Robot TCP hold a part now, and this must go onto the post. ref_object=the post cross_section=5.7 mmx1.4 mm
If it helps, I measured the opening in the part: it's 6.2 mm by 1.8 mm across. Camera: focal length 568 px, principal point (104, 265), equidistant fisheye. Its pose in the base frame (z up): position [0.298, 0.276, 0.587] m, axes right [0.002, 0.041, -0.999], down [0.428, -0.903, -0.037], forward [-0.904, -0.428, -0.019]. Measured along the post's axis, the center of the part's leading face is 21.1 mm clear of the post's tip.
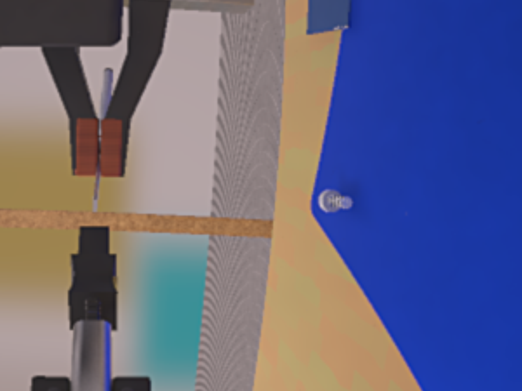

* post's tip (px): (94, 206)
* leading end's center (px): (94, 242)
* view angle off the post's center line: 34.1 degrees
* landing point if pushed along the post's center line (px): (97, 207)
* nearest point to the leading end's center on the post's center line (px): (91, 240)
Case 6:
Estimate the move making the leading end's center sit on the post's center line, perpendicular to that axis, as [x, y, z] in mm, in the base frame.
[0.1, 0.7, 1.1]
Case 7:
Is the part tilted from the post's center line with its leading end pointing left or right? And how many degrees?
left, 2.4 degrees
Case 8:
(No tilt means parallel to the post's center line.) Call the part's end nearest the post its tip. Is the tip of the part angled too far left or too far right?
Too far left
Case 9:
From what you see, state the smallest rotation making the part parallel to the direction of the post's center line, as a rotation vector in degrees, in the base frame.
[-1, -2, 0]
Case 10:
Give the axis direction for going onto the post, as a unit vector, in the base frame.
[-0.97, 0.25, -0.03]
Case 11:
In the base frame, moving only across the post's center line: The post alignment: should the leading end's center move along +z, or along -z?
+z
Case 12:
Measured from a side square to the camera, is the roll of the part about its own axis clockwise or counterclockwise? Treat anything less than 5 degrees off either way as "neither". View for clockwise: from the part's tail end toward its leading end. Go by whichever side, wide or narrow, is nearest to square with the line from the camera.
neither
